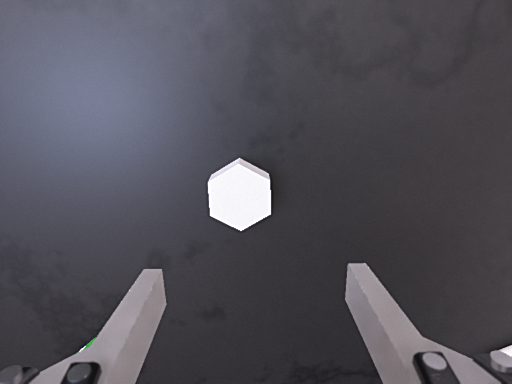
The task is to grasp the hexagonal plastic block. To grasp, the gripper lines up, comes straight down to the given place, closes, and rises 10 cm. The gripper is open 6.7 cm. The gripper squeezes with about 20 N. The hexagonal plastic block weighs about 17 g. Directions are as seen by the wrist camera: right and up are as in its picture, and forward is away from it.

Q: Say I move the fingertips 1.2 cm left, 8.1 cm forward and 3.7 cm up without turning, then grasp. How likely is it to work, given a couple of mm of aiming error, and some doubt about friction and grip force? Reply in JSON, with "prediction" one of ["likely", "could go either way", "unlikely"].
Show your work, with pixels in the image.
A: Open fingertips: (183, 188) and (290, 185)
Their height above the table: 0.5 cm
Way in: clear.
The fingers overlap it by 1.2 cm from their tips.
Width at the pads: 3.5 cm
Once gripped, the pads press on it head-on.
Weight: about 17 g
Center of mass: (240, 194), 0.4 cm horizontally from the middle of where it's gripped
The pads can hold that.
Answer: {"prediction": "likely"}

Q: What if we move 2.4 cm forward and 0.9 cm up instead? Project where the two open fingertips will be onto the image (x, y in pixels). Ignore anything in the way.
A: (179, 251) and (331, 247)

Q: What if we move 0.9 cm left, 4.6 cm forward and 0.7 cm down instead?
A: (172, 273) and (303, 270)
